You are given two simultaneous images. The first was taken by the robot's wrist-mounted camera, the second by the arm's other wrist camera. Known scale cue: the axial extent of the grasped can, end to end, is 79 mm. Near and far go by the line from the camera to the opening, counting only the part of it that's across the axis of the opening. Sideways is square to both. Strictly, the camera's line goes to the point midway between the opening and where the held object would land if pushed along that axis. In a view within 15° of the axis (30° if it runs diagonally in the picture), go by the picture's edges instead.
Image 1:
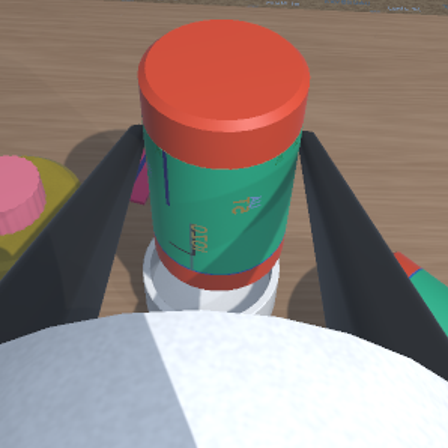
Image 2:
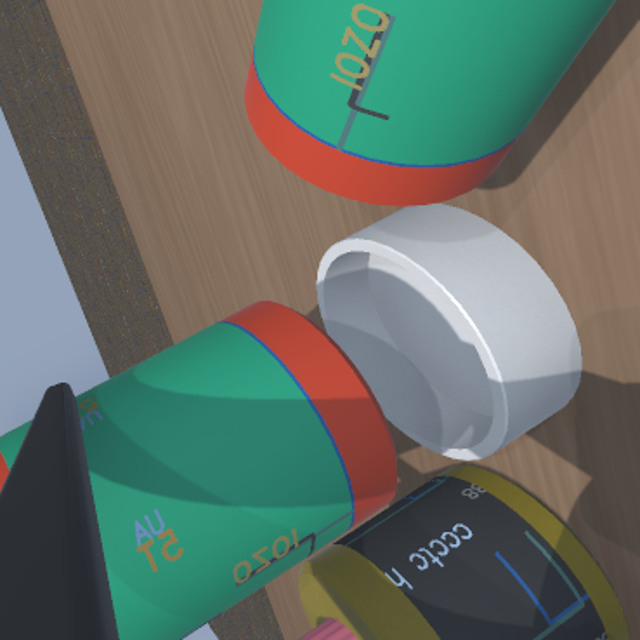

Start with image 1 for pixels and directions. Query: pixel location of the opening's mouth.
(211, 263)

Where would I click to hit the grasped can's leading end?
(219, 236)

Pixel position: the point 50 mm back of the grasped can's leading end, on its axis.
(222, 140)

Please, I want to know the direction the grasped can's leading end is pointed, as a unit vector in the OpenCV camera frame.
[-0.06, 0.70, 0.71]

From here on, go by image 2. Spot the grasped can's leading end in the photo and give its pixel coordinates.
(318, 397)

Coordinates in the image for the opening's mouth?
(397, 348)

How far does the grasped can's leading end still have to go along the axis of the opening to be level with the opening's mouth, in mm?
25.0 mm

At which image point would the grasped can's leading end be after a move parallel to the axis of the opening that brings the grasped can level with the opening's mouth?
(410, 343)

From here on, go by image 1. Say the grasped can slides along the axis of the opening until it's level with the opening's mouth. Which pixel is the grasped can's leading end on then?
(218, 274)

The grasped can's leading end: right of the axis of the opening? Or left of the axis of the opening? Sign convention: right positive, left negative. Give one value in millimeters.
2.8

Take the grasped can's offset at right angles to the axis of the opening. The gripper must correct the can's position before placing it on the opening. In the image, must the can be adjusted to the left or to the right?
To the left

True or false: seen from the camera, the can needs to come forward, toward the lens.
False

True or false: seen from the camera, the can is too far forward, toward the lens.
True

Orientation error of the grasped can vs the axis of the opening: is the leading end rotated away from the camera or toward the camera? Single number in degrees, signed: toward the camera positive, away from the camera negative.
0

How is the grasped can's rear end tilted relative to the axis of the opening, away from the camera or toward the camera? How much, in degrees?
0°

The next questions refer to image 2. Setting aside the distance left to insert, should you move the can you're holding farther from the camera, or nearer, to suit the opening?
Farther

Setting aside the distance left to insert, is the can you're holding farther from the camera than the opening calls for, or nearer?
Nearer
